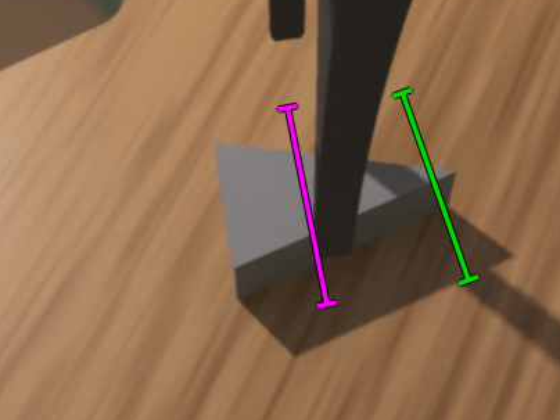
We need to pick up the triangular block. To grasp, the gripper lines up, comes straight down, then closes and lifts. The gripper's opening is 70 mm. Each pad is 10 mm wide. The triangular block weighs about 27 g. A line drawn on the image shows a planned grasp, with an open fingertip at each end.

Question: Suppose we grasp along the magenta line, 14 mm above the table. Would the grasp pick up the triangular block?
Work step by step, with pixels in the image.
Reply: Open fingertips: (287, 107) and (326, 304)
Way in: clear.
The fingers overlap it by 5 mm from their tips.
Width at the pads: 31 mm
Once gripped, the pads press on it about 20° from head-on.
Weight: about 27 g
Center of mass: (301, 209), 1 mm horizontally from the middle of where it's gripped
The pads can hold that.
Answer: Yes
